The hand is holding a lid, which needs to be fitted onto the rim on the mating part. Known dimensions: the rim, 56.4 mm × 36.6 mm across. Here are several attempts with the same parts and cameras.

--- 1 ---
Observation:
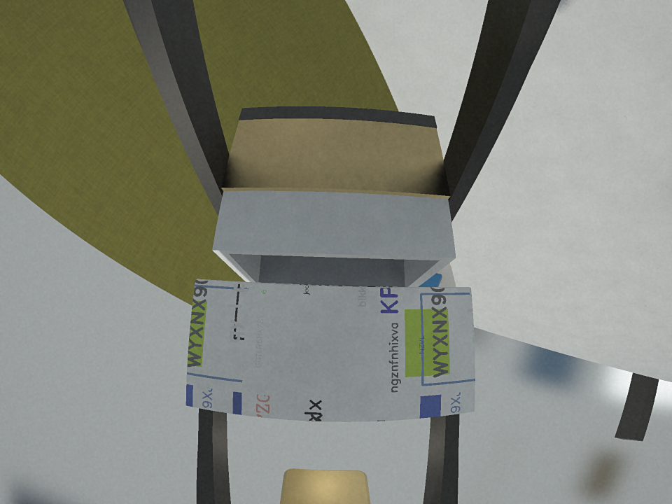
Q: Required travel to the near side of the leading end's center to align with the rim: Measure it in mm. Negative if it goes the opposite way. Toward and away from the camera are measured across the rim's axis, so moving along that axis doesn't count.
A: 0.0
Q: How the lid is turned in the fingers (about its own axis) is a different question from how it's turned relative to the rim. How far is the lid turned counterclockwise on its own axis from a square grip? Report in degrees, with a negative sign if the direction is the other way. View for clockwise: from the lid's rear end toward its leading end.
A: 0
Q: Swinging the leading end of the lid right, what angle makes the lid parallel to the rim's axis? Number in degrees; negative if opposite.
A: 0
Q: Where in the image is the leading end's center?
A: (332, 301)
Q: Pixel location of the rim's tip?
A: (333, 275)
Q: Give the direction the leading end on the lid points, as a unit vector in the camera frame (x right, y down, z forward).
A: [0.02, -0.94, 0.33]

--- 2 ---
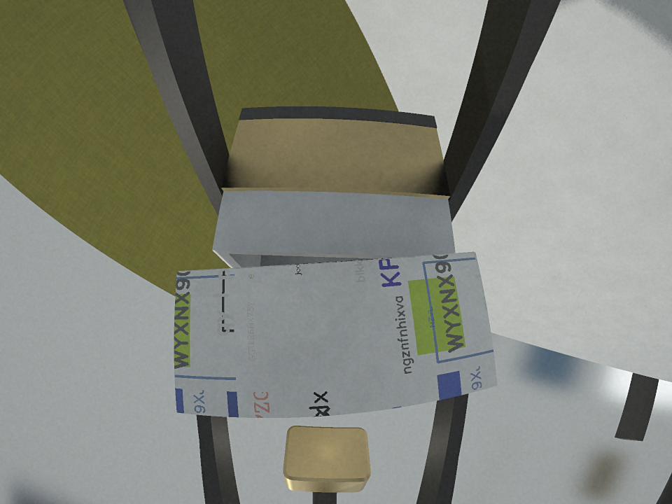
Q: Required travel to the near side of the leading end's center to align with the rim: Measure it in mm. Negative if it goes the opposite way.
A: -6.6
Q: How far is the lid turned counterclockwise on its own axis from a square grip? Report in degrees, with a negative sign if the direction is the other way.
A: 0
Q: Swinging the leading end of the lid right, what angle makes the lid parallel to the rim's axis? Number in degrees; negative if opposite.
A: 6
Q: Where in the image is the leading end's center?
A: (327, 287)
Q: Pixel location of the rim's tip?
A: (333, 275)
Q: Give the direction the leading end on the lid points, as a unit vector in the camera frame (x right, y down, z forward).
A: [-0.08, -0.93, 0.35]

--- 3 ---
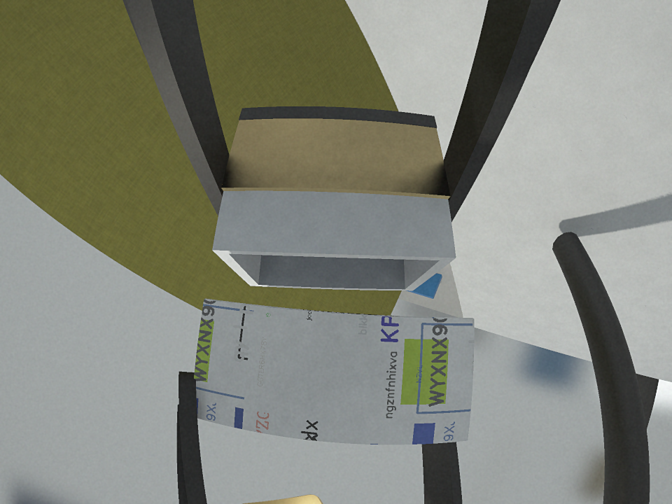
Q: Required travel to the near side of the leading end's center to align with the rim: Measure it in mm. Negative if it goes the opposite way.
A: 2.5
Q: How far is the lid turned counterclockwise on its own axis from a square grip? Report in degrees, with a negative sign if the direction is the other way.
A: 30
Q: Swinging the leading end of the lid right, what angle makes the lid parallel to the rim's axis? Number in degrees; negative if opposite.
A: -3
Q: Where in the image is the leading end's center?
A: (338, 321)
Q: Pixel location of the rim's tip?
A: (333, 275)
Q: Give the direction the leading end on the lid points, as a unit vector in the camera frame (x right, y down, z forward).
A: [0.08, -0.94, 0.33]

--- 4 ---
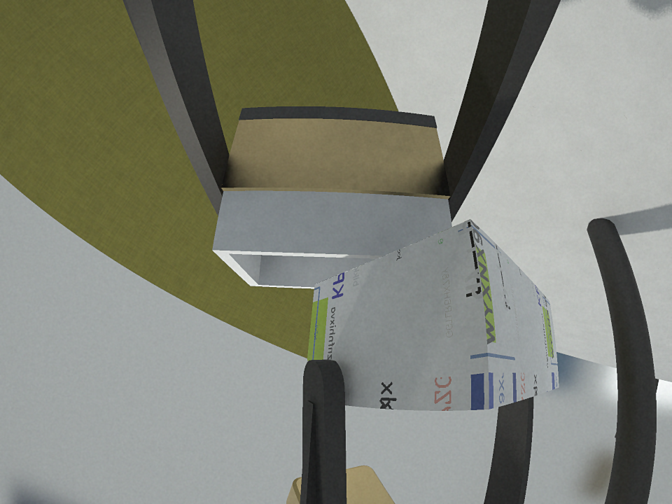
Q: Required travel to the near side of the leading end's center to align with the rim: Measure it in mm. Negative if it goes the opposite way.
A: -0.2
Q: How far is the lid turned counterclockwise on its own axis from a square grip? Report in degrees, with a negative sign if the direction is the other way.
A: -14
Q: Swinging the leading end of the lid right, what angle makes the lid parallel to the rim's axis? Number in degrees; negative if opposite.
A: -1
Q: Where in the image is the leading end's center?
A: (453, 295)
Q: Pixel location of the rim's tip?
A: (333, 275)
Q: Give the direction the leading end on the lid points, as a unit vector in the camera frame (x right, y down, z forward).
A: [0.07, -0.89, 0.46]

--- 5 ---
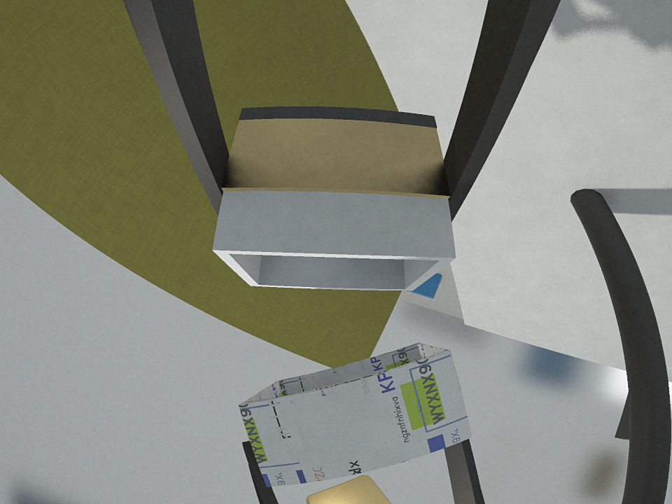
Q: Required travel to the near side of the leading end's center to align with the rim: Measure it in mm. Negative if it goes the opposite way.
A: 20.5
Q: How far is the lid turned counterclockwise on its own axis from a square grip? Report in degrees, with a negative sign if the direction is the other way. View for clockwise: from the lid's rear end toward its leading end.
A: 25
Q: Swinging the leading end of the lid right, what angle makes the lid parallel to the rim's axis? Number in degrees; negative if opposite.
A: 17
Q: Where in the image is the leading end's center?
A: (345, 371)
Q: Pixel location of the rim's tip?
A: (333, 275)
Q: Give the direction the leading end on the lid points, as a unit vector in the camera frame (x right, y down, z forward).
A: [-0.27, -0.93, 0.26]
